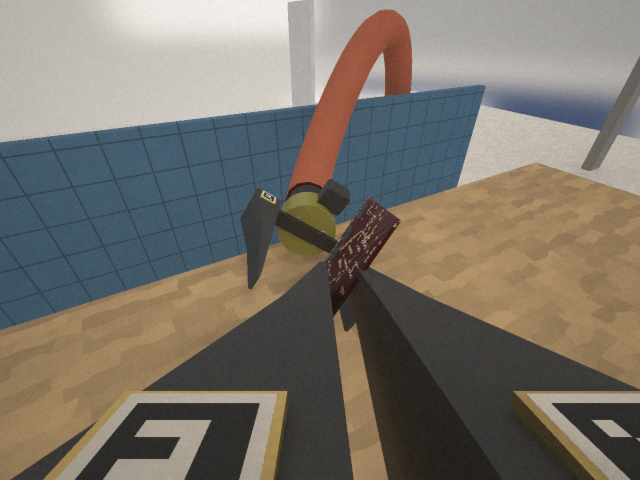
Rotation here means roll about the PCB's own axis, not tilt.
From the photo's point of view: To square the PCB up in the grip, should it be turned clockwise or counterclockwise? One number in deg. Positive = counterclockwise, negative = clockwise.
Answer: +32
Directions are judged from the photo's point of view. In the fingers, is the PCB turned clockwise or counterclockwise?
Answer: clockwise
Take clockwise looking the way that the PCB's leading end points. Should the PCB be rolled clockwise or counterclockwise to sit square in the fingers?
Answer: counterclockwise
